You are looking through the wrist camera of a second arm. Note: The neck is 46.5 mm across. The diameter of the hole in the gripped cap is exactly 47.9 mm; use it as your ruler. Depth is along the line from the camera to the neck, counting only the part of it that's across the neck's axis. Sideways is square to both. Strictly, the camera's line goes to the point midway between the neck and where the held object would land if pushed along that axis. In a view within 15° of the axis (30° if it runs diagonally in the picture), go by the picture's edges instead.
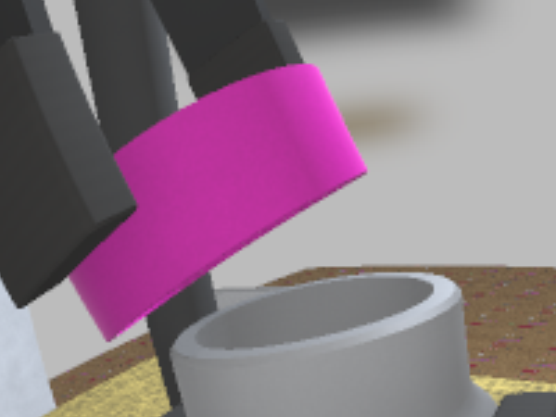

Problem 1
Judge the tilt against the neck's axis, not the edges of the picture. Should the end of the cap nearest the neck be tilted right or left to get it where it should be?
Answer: left
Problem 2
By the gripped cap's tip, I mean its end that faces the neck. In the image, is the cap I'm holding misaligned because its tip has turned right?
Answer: Yes
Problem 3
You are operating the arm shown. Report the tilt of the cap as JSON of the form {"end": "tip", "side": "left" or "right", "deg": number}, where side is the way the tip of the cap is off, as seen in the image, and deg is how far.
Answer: {"end": "tip", "side": "right", "deg": 20}
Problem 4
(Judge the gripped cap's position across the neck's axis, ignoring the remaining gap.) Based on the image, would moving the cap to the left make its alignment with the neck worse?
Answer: Yes
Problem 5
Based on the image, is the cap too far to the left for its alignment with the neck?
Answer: Yes
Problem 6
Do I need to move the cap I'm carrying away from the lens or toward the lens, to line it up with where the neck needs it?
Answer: I need to move it toward the lens.
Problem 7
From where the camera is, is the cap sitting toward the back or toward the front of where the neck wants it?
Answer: back
